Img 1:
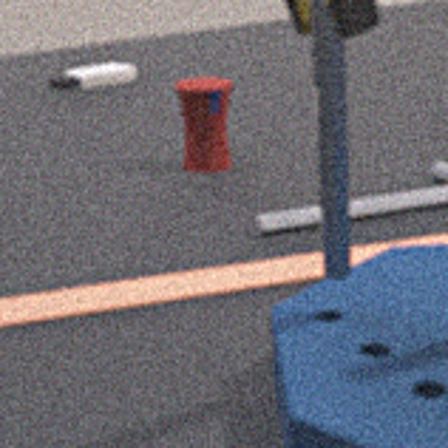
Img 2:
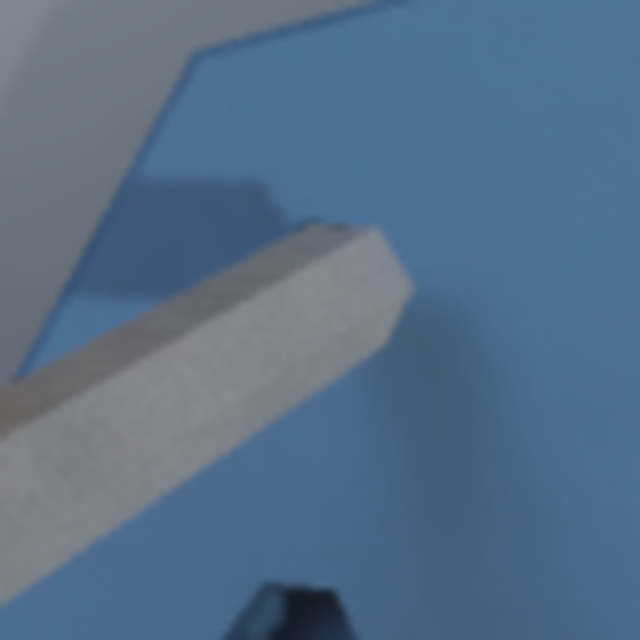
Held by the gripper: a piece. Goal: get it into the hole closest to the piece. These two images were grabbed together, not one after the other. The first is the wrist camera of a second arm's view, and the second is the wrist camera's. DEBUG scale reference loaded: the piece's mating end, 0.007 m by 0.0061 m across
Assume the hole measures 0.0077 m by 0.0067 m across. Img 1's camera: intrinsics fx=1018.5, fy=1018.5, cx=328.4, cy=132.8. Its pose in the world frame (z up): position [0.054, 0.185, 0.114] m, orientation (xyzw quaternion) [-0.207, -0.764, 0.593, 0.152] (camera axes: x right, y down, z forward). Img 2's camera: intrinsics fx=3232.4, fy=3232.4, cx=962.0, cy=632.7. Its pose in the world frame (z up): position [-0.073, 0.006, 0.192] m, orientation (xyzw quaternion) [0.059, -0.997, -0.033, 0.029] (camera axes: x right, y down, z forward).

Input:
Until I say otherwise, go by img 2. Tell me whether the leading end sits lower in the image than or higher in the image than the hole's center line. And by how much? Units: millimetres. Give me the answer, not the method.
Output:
0 mm
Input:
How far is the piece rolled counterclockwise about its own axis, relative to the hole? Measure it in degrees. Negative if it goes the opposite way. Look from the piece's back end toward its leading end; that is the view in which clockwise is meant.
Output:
6
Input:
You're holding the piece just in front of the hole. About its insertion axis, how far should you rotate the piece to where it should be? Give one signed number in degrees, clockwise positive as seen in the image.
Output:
+6°
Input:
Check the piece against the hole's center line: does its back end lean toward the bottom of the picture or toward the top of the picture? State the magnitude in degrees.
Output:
down, 13 degrees
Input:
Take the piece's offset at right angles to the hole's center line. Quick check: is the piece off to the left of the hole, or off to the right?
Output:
It's off to the right.
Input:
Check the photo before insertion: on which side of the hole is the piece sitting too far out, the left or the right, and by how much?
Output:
The right, 2 mm
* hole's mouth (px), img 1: (328, 315)
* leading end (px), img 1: (337, 272)
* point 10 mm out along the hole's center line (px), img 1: (328, 273)
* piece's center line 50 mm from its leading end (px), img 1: (329, 74)
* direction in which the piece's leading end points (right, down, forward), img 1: [0.03, 0.85, 0.53]
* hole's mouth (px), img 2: (331, 286)
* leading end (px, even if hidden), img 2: (349, 284)
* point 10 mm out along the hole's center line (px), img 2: (303, 279)
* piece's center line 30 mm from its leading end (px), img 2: (115, 424)
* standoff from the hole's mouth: 10 mm
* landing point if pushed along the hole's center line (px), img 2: (374, 291)
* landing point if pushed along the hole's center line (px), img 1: (337, 313)
